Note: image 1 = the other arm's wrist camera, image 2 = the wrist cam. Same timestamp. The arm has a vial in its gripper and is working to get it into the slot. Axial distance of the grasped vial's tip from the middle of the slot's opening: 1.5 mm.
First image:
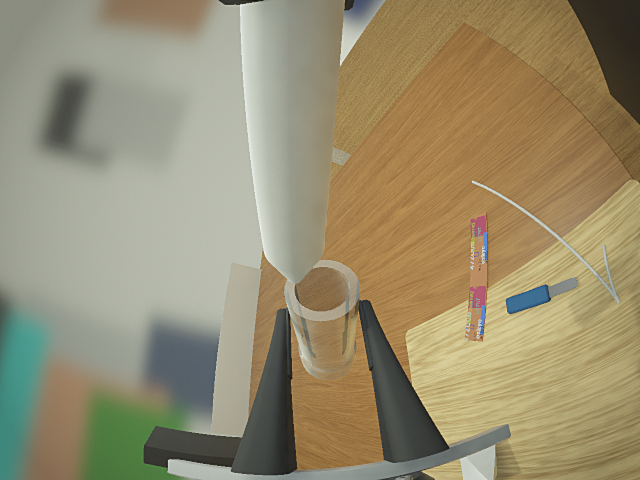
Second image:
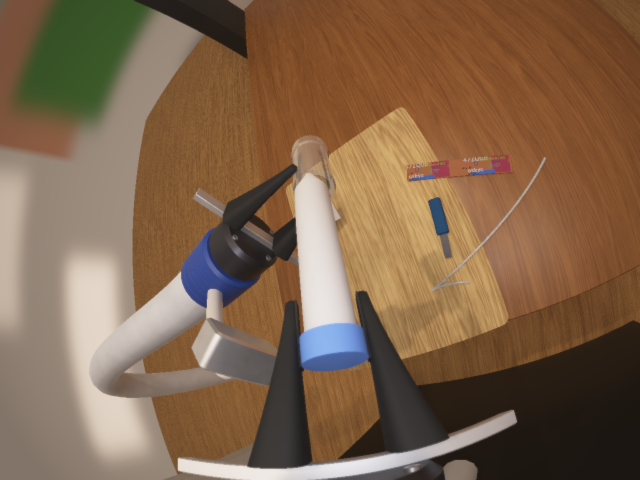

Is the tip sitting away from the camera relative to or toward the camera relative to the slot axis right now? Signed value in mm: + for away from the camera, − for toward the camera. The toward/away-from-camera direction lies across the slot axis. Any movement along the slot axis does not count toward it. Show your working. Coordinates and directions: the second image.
The second image: tip at [309, 176], slot at [314, 188]
The first image: tip at [295, 278], slot at [322, 287]
Let g be the gap along the axis, d the offset away from the second image's camera, and s the offset to the right in the second image
s ≈ -2.7 mm
In the second image it looks -8.9 mm out along the axis: 0.49 g + 0.87 d + 0.01 s = -8.9
In the first image it looks 4.8 mm out along the axis: 0.59 g - 0.5 d + 0.63 s = 4.8
Solving: g = 1.6 mm, d = -11.1 mm
=> -11.1
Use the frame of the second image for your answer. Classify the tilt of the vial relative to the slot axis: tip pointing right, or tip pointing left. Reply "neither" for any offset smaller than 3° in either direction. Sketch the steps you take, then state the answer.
Tip at [309, 176]
50 mm back along its center line: [316, 228]
If it were straight, that would be at [314, 220]
The difference has a component of 1.3 px right
At about 1.94 px/mm, that's 1.3 / 1.94 = 0.7 mm
Its back end leans asin(0.7 / 50) = 1° that way, so its tip points left
=> neither
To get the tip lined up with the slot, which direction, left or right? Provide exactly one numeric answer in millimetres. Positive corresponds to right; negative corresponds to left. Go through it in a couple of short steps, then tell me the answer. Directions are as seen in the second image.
Tip at [309, 176], slot at [314, 188]
Gap along the axis ≈ 1.5 mm
Pushed straight in, it lands at [309, 175]
Its miss has a component of 4.0 px left
Scale that way ≈ 1.47 px/mm
Offset = 4.0 / 1.47 = 2.7 mm
=> 2.7
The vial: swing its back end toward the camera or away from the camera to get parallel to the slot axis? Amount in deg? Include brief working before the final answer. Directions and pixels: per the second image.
If it were straight, the vial would be seen about 27° from end-on
It's seen about 34° from end-on
Its back end leans 34 - 27 = 7° away from the camera, so its tip points toward the camera
=> Toward, 7°
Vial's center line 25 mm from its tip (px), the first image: [293, 234]
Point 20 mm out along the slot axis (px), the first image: [318, 252]
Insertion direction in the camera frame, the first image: [0.06, 0.73, 0.68]
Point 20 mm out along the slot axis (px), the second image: [316, 204]
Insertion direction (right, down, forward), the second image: [-0.08, -0.65, 0.76]
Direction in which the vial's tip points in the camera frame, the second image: [-0.11, -0.73, 0.67]
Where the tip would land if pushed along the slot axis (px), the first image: [295, 280]
